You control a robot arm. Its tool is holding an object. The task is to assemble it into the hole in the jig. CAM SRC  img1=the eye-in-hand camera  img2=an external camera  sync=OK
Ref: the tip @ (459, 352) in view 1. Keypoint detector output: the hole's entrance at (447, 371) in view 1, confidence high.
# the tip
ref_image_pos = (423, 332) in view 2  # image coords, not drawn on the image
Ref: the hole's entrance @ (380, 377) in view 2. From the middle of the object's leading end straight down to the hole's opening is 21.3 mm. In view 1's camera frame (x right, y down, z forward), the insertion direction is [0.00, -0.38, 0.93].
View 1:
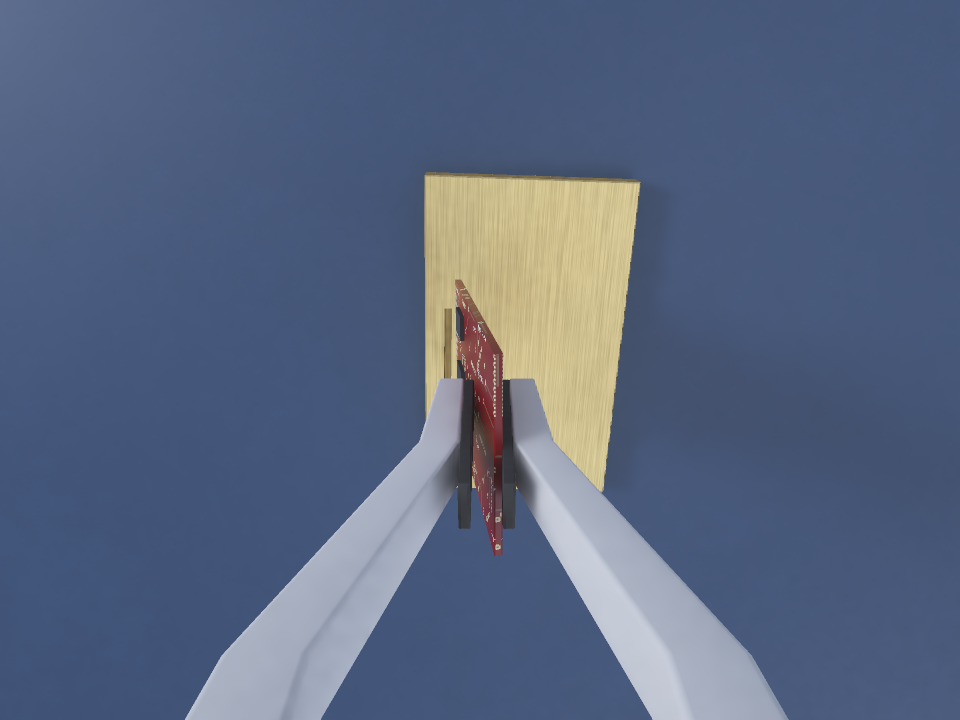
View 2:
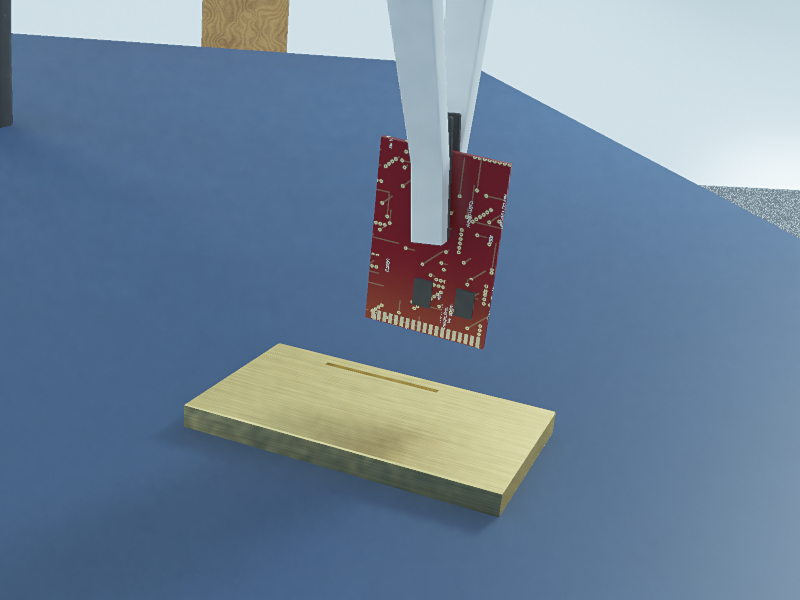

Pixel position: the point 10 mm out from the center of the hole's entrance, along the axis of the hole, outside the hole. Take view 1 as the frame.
(445, 384)

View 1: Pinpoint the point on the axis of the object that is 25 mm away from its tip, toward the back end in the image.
(471, 385)

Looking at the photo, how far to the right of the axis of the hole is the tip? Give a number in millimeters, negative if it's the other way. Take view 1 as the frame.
3

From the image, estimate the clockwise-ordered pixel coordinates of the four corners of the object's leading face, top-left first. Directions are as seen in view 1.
(454, 279), (461, 279), (463, 419), (457, 420)

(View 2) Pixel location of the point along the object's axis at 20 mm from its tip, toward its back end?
(430, 277)

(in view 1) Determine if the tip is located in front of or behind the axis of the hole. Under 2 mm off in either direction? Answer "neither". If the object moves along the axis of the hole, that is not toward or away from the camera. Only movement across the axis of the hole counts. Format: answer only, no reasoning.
in front

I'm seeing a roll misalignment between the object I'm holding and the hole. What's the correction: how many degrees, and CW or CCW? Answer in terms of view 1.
2° CW

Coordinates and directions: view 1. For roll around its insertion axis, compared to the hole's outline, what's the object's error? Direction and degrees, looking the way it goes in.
Counterclockwise 2°

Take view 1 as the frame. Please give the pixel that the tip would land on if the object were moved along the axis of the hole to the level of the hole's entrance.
(462, 326)

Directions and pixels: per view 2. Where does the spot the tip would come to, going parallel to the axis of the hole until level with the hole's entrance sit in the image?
(417, 391)

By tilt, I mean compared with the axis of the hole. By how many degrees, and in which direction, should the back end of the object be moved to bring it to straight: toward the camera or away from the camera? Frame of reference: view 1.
4°, away from the camera

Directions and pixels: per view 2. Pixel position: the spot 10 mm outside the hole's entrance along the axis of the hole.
(383, 349)

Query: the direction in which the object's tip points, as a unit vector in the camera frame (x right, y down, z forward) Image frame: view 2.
[-0.09, 0.87, 0.48]

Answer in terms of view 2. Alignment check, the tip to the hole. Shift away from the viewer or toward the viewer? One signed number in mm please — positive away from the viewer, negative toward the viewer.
9

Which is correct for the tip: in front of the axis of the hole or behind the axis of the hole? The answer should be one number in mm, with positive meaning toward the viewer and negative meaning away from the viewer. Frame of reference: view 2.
9

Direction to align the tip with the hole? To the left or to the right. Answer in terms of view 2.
left

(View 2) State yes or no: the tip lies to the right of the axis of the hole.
yes
